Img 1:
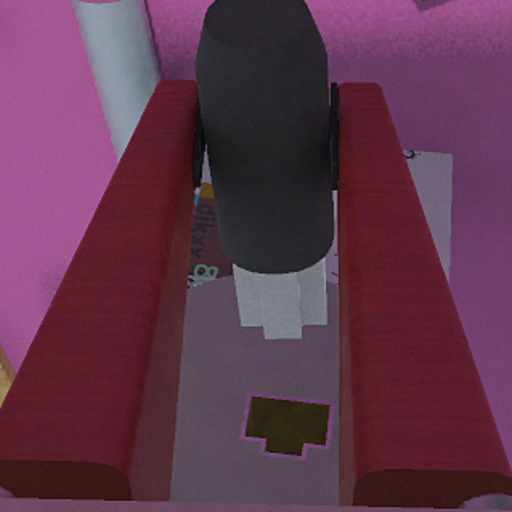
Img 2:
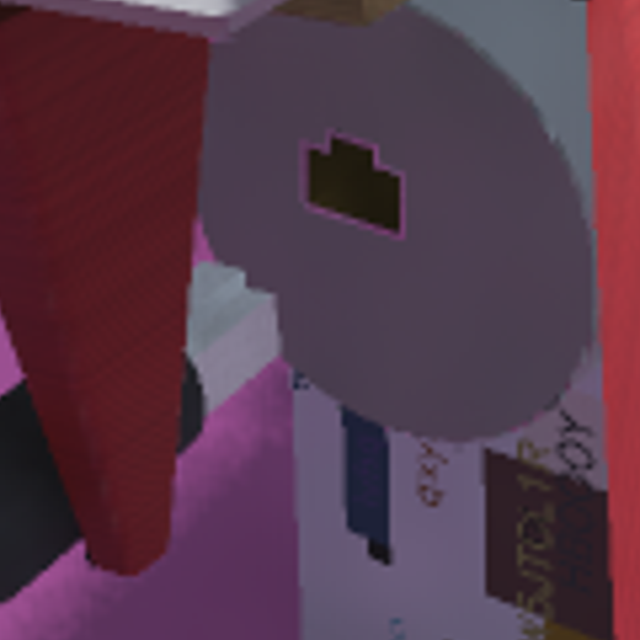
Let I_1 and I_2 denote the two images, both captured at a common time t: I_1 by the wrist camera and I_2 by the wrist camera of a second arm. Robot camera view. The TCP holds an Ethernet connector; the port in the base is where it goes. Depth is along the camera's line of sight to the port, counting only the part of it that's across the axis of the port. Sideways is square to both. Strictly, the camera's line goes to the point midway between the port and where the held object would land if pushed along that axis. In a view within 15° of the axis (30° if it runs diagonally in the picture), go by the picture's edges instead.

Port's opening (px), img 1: [287, 420]
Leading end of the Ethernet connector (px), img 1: [284, 307]
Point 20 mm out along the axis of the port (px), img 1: [288, 339]
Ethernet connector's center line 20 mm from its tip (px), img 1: [274, 208]
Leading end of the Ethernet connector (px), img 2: [231, 312]
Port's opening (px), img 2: [352, 189]
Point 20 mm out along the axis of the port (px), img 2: [241, 270]
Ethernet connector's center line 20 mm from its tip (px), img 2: [116, 406]
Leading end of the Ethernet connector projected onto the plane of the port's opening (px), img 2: [361, 216]
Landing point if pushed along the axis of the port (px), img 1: [284, 402]

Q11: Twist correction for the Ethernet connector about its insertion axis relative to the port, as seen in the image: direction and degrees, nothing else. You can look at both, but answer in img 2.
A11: clockwise 6°

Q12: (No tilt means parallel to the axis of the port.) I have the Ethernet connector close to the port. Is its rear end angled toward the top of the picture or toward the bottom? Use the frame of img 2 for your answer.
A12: Bottom

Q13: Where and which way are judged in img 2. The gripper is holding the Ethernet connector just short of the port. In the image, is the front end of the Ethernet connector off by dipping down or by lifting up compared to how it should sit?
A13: up

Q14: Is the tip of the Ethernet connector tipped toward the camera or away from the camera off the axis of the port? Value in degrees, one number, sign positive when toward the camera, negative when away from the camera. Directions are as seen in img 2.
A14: -3
